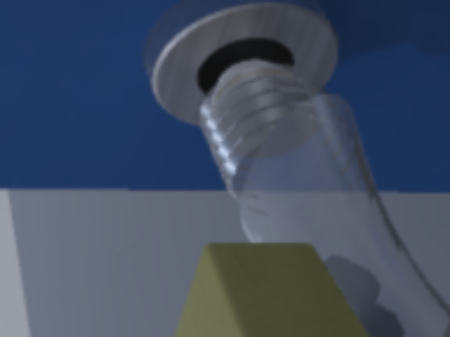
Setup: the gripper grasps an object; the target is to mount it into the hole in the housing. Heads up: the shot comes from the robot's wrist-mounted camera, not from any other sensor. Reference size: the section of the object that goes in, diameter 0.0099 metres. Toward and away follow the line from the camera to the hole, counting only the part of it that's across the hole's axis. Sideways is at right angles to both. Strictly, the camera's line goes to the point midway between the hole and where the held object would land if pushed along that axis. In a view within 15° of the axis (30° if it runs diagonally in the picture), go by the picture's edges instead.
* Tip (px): (249, 83)
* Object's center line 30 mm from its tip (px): (340, 263)
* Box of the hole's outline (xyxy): [196, 37, 293, 102]
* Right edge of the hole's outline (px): (292, 54)
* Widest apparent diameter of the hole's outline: 100 px
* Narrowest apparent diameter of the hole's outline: 62 px
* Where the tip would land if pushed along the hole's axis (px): (244, 73)
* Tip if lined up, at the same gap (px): (249, 81)
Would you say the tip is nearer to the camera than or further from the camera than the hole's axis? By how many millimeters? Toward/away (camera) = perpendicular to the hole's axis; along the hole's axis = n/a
Further, 0.3 mm
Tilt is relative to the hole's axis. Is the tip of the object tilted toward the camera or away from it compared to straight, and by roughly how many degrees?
Away from the camera, 6°
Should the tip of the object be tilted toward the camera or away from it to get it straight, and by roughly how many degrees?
Toward the camera, 6°
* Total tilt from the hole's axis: 6°
